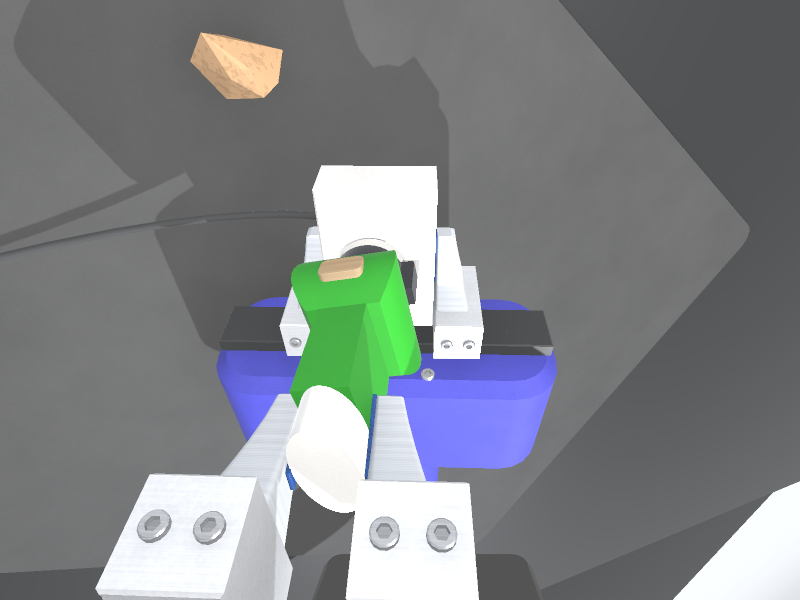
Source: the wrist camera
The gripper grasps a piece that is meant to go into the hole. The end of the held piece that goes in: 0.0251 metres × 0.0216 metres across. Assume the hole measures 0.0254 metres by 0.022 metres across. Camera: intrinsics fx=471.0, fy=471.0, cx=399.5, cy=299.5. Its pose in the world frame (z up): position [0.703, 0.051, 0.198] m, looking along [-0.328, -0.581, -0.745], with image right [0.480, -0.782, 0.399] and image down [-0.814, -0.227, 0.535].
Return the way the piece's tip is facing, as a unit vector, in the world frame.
[0.27, -0.38, -0.89]
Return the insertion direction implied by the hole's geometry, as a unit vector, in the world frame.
[0.30, -0.32, -0.90]
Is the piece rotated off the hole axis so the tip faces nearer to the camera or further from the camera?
Further
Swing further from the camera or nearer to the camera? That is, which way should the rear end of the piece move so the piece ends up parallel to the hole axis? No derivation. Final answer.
Further
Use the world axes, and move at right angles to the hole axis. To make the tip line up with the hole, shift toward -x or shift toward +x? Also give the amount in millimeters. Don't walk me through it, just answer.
-x, 3.3 mm
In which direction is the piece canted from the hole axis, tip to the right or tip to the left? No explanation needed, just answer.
Right
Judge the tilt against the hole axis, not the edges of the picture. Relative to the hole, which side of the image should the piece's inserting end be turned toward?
Left
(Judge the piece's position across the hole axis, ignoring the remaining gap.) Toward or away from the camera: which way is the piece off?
Toward the camera
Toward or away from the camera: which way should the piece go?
Away from the camera
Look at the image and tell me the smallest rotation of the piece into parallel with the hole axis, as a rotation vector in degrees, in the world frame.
[3, -1, 2]
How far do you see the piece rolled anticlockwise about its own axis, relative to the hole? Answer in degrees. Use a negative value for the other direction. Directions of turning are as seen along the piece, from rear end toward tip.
11
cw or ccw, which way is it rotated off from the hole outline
ccw
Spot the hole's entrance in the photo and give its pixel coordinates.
(371, 268)
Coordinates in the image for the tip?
(370, 273)
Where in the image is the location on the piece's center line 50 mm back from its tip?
(343, 398)
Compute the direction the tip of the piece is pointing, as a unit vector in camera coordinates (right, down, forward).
[0.07, -0.60, 0.79]
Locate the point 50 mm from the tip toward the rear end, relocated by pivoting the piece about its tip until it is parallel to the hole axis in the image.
(352, 406)
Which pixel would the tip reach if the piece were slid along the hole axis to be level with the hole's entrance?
(372, 259)
